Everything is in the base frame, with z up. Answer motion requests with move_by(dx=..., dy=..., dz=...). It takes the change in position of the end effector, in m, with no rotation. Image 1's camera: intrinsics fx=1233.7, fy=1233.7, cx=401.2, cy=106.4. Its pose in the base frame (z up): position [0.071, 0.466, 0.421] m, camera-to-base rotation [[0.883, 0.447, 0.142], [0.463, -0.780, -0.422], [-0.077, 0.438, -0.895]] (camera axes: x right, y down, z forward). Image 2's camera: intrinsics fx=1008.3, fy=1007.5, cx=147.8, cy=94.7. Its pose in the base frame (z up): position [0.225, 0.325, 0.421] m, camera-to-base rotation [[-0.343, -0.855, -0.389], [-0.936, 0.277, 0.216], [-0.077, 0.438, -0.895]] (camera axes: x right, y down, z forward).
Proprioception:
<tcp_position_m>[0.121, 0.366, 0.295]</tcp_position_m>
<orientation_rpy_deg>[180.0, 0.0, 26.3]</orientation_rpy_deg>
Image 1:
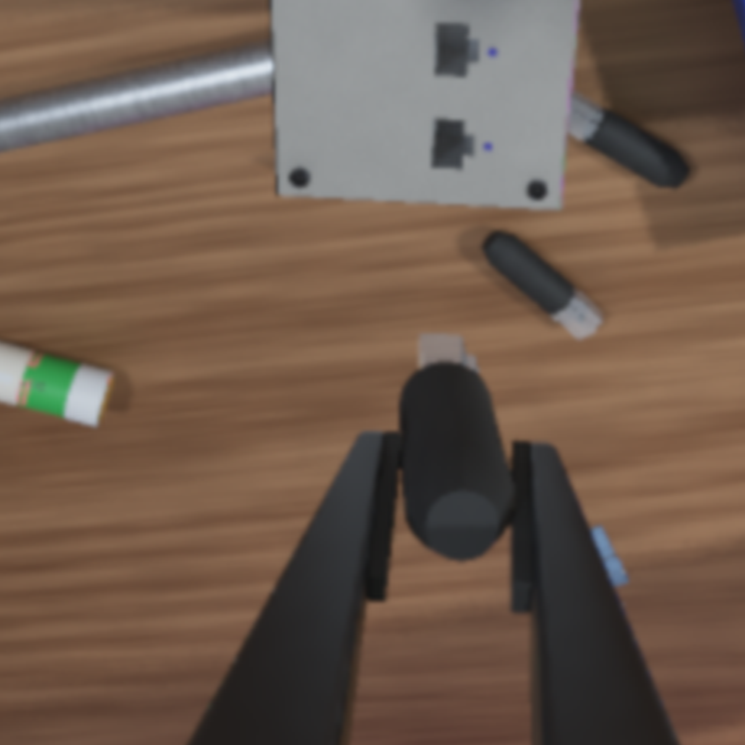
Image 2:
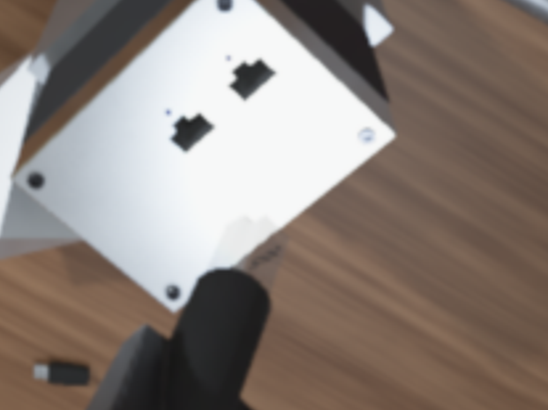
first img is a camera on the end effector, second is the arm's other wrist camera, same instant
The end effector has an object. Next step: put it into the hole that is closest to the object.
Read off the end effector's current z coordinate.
0.295 m

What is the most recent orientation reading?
[180.0, 0.0, 26.3]

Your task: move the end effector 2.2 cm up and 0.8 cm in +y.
move_by(dx=0.000, dy=0.008, dz=0.022)

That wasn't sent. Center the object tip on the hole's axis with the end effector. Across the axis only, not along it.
move_by(dx=-0.002, dy=0.000, dz=0.000)
